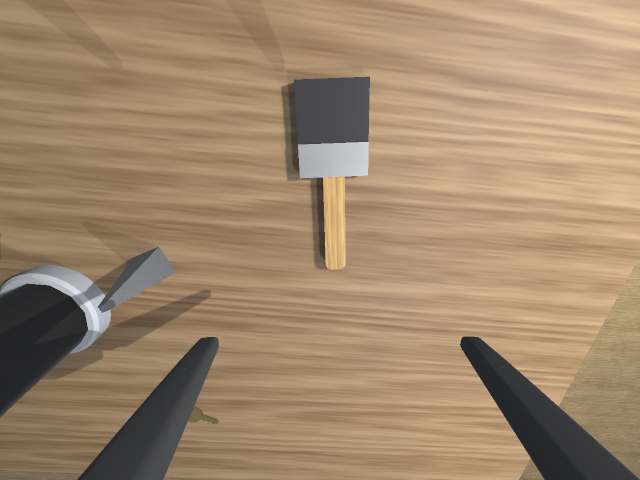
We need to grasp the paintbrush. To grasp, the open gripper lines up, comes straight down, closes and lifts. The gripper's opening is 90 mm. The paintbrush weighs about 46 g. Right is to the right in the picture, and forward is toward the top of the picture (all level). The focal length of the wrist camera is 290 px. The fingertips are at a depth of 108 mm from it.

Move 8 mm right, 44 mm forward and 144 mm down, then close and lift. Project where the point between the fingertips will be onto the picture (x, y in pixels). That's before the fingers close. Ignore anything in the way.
[336, 169]

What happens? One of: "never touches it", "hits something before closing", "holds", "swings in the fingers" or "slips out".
never touches it
